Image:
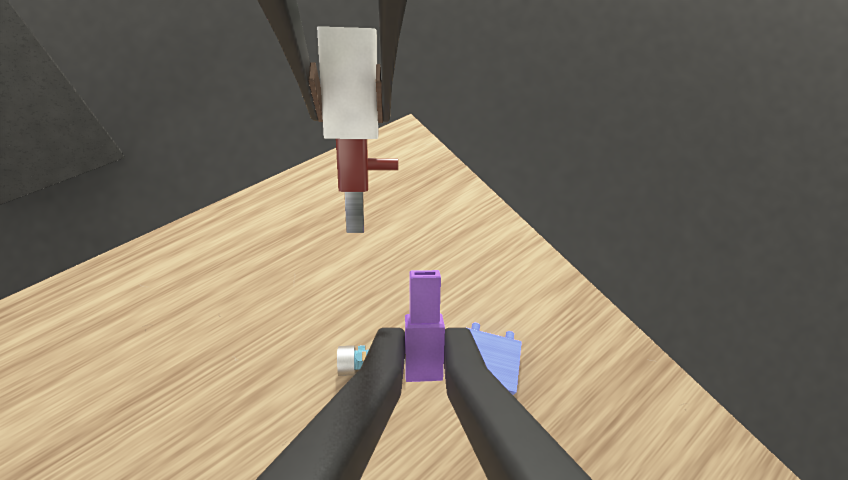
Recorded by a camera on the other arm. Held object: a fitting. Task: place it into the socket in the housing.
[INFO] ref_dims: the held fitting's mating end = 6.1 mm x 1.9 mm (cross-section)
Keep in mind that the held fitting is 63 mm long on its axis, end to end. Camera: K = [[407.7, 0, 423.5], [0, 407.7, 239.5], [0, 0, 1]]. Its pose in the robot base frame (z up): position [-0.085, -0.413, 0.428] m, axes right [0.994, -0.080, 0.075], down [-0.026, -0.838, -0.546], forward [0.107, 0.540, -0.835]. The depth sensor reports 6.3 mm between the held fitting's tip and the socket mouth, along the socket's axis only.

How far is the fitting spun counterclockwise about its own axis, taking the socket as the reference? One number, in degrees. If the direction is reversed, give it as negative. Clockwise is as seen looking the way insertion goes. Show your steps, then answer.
Across its tip, its midline runs from (346, 232) to (364, 232)
Matched to the socket, that would run from (346, 232) to (364, 232)
So it's rolled about 0°
=> 0

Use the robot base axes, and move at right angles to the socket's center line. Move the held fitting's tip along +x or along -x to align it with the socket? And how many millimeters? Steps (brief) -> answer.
Move right ≈ 22.2 mm, along [1.00, -0.02, 0.01]
Move to the far side ≈ -21.5 mm, along [0.02, 0.80, -0.60]
x: 22.2 × 1.0 + -21.5 × 0.02 = 21.8 mm
=> 21.8 mm +x

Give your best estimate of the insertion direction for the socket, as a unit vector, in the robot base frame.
[0.00, -0.60, -0.80]

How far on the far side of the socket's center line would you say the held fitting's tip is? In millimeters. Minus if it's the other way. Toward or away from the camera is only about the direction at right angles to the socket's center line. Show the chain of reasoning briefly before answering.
Tip at (355, 232), socket at (425, 273)
Gap along the axis ≈ 6.3 mm
Pushed straight in, it lands at (356, 249)
Its miss has a component of 25.6 px to the far side
Scale that way ≈ 1.19 px/mm
Offset = 25.6 / 1.19 = 21.5 mm
=> 21.5

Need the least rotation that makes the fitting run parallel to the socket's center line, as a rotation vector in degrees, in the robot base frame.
[0, 0, 0]

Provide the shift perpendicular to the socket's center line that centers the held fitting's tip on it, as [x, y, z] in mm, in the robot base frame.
[21.8, -17.6, 13.1]

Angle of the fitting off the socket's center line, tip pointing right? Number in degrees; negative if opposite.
-1

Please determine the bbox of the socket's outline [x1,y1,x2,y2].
[414, 271, 435, 274]

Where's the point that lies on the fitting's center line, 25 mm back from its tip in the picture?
(352, 159)

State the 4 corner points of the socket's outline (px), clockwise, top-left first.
(414, 271), (435, 271), (435, 274), (414, 274)

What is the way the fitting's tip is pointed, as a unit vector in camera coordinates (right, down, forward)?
[-0.02, 0.94, 0.34]
